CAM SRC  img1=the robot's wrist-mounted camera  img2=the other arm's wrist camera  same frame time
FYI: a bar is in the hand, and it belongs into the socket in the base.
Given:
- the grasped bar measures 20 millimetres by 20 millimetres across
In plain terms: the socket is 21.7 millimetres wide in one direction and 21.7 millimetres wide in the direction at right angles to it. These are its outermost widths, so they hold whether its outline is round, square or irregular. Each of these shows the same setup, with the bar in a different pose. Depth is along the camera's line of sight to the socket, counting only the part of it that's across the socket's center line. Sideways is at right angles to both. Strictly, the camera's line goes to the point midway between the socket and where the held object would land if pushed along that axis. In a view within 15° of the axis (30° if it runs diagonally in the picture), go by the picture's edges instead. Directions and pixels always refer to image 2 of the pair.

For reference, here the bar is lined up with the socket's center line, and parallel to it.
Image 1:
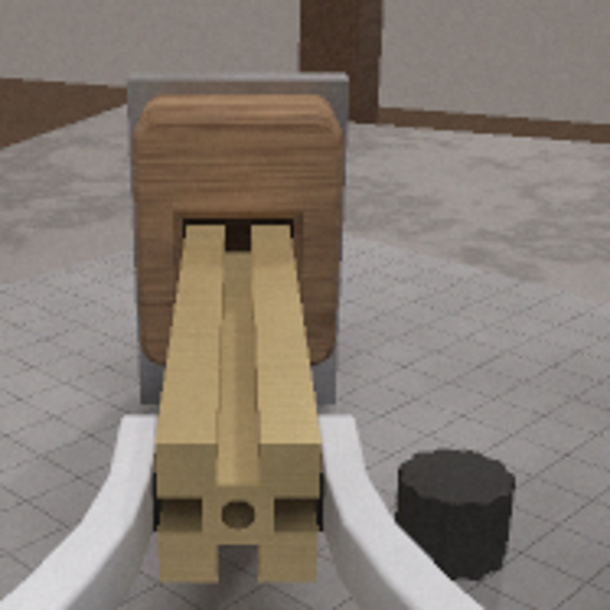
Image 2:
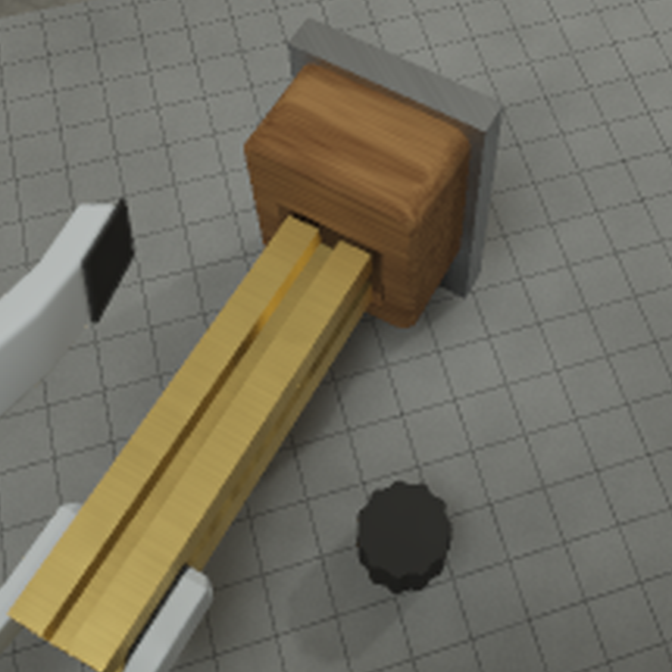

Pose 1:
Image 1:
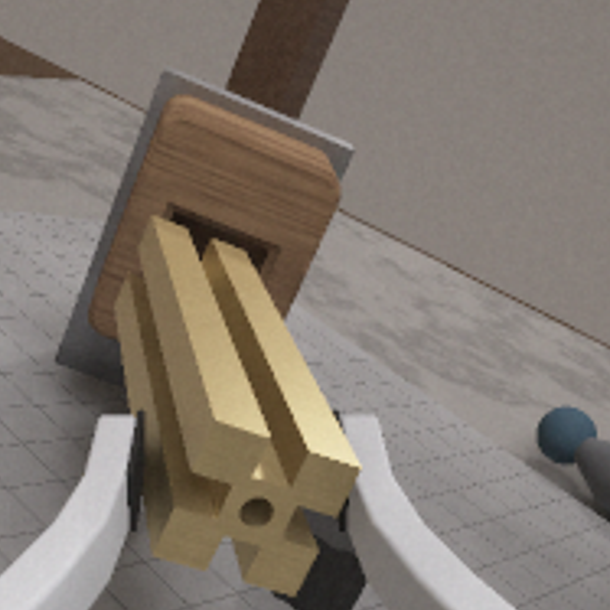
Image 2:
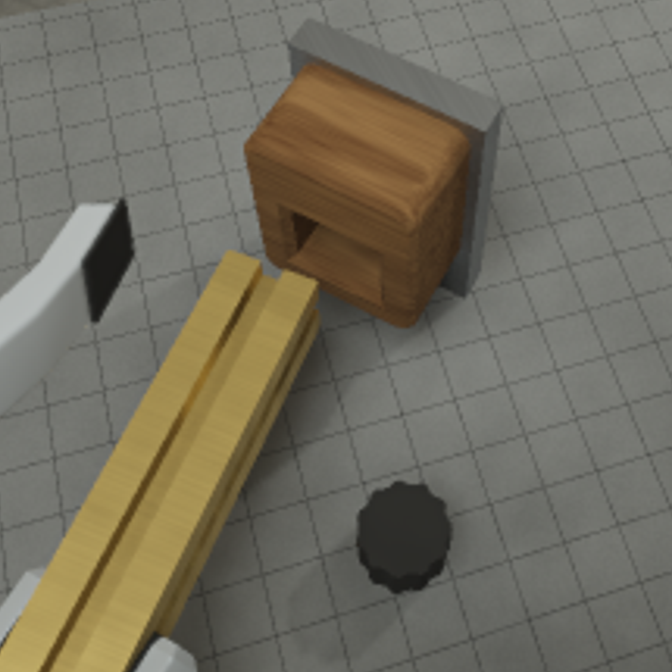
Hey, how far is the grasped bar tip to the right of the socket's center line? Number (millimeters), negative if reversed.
-6.3
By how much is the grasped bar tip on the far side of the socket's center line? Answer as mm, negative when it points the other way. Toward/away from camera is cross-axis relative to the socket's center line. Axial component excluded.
-0.4
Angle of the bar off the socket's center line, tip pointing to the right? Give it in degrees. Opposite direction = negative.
-6
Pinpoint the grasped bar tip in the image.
(275, 288)
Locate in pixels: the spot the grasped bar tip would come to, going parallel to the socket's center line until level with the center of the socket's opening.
(308, 240)

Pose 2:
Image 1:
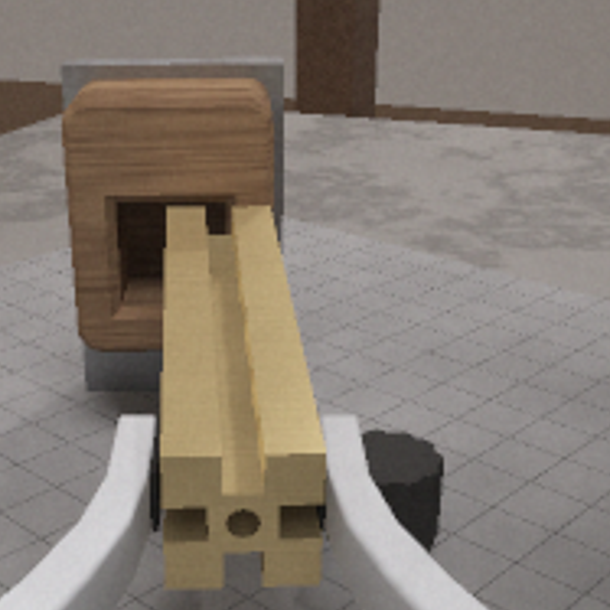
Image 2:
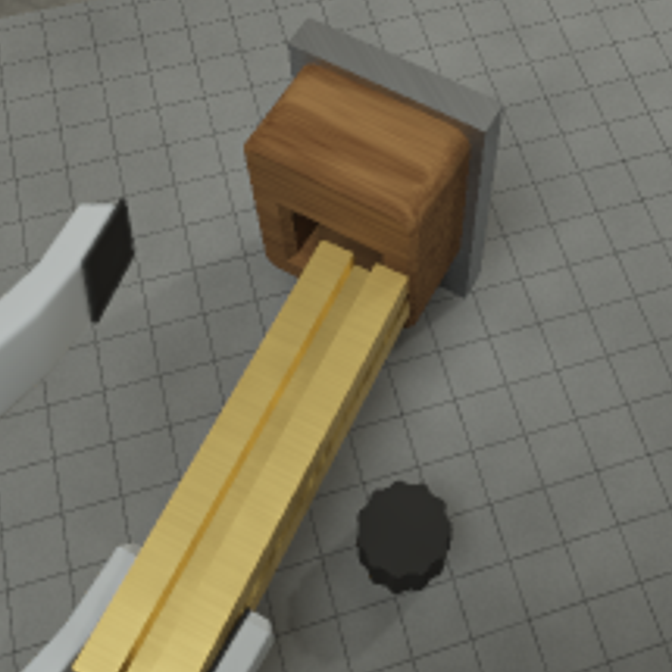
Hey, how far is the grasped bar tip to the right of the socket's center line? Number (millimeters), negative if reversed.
8.7
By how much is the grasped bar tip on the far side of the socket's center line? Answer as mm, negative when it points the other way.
-3.5
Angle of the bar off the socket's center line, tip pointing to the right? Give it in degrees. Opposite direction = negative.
-4
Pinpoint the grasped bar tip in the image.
(366, 278)
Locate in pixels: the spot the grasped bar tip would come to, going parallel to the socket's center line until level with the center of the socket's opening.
(369, 273)

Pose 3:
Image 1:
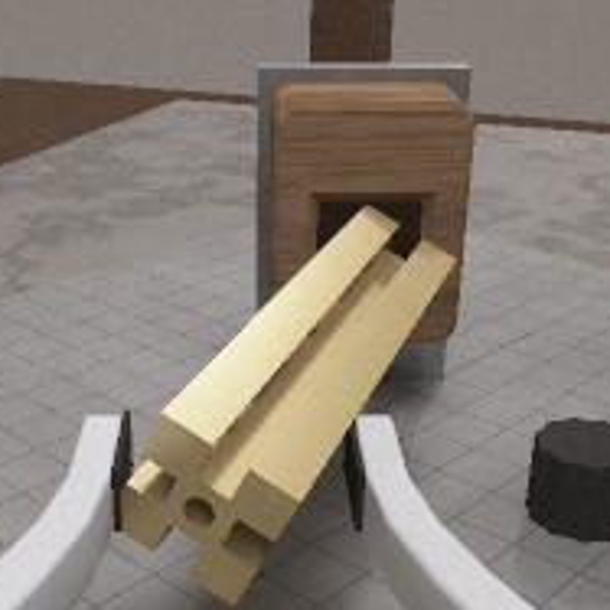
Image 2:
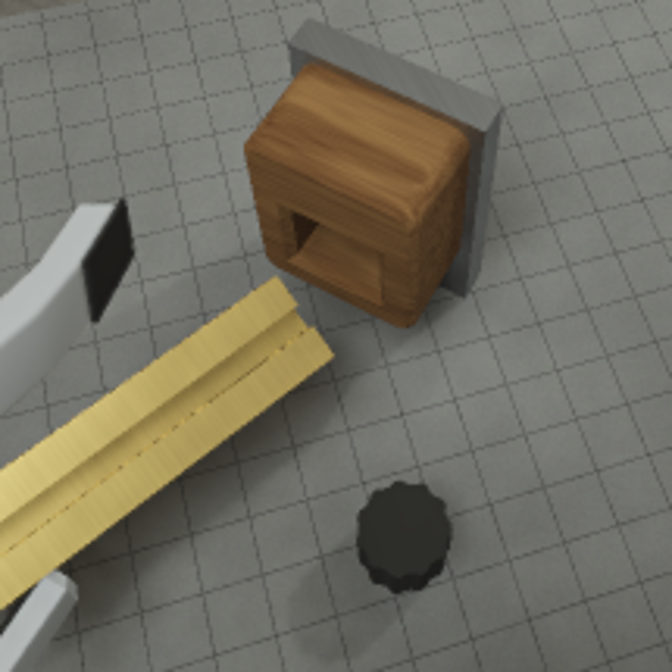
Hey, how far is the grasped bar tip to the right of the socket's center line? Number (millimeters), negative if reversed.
1.0
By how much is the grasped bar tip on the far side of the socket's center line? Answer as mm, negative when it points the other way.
-1.7
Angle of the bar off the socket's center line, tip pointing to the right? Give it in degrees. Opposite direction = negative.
20
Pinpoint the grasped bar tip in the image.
(296, 319)
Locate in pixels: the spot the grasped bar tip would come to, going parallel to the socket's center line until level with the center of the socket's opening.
(337, 257)
